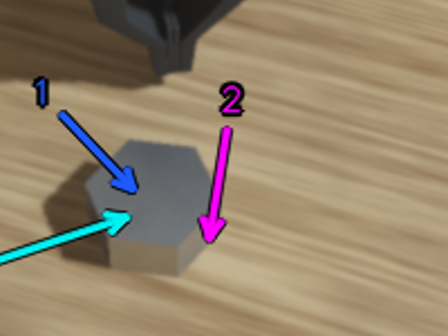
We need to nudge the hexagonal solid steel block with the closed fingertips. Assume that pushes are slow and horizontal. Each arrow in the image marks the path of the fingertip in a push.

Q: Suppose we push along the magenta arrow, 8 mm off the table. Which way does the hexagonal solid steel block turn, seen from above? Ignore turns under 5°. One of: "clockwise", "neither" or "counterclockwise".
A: clockwise
